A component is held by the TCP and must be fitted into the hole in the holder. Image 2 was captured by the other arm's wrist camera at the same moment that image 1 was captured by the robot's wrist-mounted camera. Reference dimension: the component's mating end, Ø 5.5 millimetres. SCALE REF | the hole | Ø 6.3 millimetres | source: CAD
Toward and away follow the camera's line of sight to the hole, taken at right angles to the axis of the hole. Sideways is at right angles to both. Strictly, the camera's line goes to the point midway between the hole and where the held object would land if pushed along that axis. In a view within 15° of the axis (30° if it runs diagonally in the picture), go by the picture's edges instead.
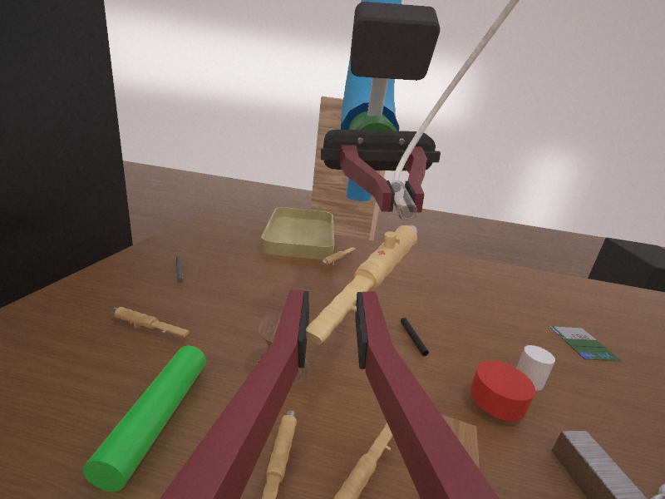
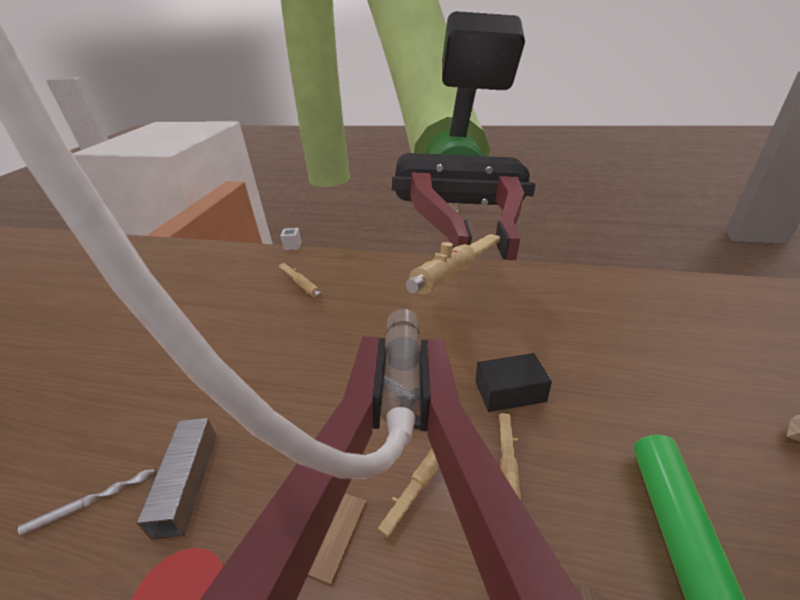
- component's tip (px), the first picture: [411, 230]
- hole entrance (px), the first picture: [408, 212]
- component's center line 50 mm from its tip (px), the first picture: [357, 288]
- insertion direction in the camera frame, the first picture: [0.00, -0.48, 0.88]
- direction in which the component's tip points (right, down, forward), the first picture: [0.55, -0.46, 0.70]
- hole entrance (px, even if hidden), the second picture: [403, 321]
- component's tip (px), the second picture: [411, 286]
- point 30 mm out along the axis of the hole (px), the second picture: [404, 277]
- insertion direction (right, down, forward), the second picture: [-0.02, 0.51, -0.86]
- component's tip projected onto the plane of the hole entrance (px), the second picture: [412, 320]
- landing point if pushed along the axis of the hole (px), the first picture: [403, 211]

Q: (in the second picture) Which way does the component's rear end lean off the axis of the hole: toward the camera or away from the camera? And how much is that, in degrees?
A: away, 6°

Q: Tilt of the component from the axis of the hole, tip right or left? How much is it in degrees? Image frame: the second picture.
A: left, 33°

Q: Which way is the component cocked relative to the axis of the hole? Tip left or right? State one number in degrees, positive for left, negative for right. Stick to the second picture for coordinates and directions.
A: +33

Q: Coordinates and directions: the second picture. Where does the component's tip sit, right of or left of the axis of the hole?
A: right

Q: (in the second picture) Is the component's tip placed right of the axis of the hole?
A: yes

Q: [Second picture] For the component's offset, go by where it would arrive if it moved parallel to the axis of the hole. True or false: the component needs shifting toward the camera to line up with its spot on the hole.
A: False

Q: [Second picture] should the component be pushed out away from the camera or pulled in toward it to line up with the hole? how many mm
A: pushed out away from the camera, 1 mm

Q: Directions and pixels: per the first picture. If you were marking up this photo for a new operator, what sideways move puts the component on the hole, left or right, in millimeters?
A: Right, 2 mm

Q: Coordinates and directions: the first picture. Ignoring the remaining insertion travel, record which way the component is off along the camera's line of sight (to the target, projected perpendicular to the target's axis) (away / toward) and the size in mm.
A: Toward, 2 mm

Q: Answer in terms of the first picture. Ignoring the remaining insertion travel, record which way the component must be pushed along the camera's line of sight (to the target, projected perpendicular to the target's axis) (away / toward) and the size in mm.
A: Away, 2 mm
